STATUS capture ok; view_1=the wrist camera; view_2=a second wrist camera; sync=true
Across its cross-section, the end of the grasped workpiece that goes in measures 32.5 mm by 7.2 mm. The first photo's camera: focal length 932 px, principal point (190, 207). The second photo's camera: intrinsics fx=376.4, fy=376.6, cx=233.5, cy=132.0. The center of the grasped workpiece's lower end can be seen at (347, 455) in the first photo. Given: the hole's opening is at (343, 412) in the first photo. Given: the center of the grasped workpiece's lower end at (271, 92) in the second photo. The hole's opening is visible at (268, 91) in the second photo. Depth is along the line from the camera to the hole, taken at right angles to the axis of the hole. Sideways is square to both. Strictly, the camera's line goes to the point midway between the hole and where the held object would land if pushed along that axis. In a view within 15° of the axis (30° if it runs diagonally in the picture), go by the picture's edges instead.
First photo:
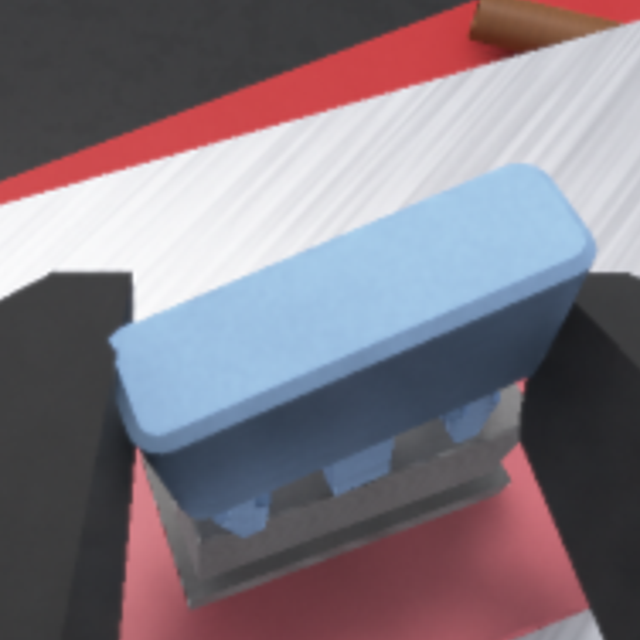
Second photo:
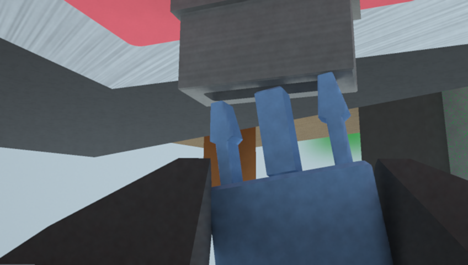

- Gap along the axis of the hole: 2.2 mm
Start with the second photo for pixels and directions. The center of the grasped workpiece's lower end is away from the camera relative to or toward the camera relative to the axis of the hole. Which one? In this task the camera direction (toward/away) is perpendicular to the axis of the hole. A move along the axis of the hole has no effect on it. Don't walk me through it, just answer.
Toward
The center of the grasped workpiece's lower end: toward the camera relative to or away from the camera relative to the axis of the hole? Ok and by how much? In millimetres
5.7 mm toward
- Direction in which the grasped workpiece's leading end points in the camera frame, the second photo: [-0.13, -0.96, 0.24]
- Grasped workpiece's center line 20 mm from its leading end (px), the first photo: (347, 399)
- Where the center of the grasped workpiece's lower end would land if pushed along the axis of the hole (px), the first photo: (344, 461)
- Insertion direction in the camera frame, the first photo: [0.01, 0.53, 0.85]
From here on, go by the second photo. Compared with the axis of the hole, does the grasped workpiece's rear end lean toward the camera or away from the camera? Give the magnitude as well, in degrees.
1° toward
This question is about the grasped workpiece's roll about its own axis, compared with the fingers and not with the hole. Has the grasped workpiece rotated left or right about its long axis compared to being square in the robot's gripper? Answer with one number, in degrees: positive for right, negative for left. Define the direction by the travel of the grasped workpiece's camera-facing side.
-22
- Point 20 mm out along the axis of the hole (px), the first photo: (370, 343)
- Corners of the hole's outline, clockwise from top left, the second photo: (201, 93), (334, 78), (337, 88), (214, 101)
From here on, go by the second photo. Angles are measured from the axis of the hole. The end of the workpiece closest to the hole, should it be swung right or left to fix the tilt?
It should be swung right.
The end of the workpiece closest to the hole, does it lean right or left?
It leans left.
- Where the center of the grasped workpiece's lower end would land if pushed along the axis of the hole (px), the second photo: (271, 83)
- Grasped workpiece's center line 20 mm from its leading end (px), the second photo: (285, 176)
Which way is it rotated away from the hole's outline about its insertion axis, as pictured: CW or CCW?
CCW
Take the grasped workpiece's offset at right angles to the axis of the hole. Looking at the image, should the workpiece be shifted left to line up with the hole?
Yes
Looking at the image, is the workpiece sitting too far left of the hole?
No
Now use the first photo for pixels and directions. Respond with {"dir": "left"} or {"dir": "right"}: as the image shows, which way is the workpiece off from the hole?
{"dir": "right"}
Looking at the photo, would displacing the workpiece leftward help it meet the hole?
Yes
